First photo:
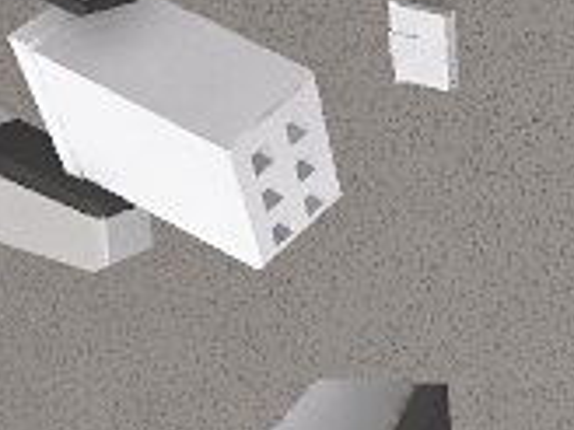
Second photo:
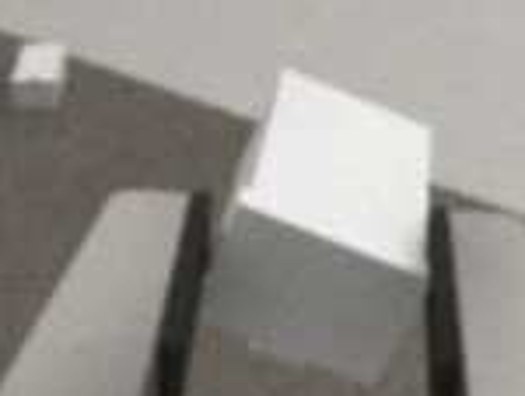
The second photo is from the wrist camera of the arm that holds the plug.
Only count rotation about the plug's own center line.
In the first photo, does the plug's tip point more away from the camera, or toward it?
Toward
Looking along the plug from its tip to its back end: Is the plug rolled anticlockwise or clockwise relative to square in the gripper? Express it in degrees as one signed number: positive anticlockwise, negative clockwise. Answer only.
19
